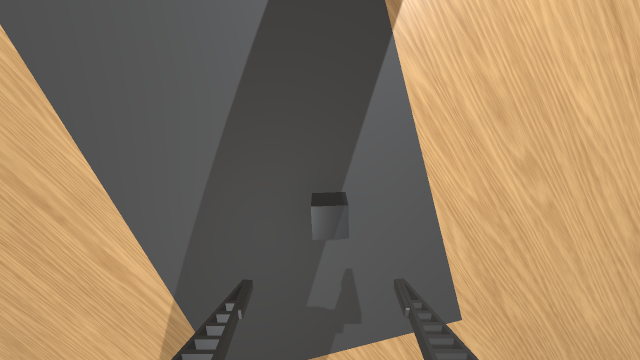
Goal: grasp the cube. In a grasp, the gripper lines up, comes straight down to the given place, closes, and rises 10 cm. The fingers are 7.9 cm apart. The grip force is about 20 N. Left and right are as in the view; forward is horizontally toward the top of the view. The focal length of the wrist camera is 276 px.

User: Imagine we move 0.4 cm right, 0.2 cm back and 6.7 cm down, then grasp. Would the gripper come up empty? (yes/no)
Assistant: yes
